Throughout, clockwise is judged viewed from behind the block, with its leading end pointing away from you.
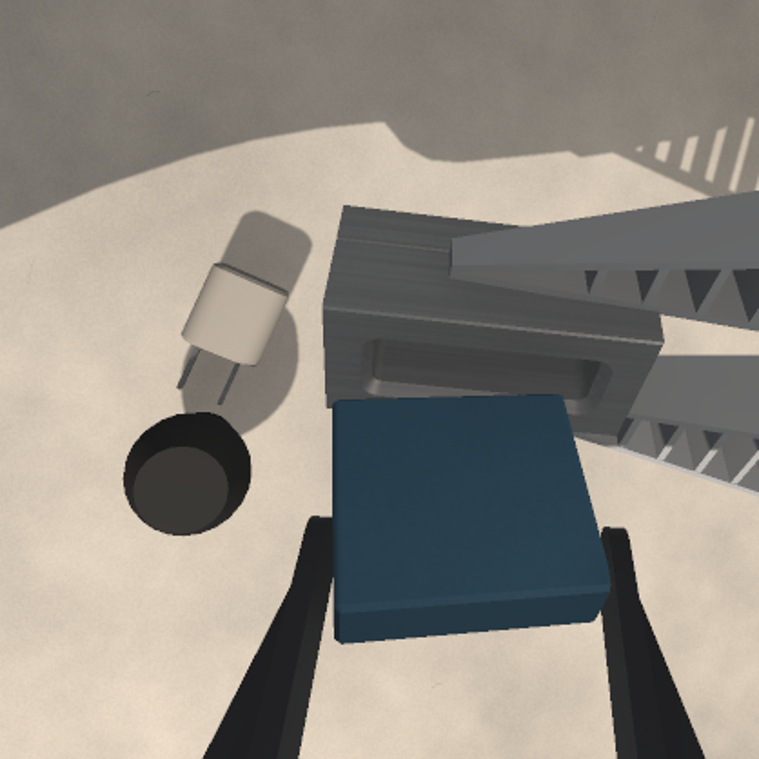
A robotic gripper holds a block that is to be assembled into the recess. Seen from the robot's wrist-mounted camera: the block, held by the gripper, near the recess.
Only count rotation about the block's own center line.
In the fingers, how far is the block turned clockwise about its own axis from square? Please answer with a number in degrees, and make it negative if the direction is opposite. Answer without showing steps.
6
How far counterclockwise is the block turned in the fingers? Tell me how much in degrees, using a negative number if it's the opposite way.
-6
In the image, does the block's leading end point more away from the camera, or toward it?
Away
